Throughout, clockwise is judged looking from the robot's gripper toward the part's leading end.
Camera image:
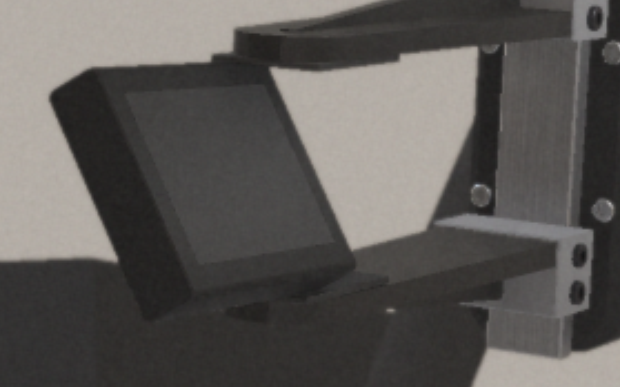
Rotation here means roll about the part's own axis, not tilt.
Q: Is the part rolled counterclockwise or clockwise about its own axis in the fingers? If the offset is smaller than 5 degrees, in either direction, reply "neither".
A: clockwise
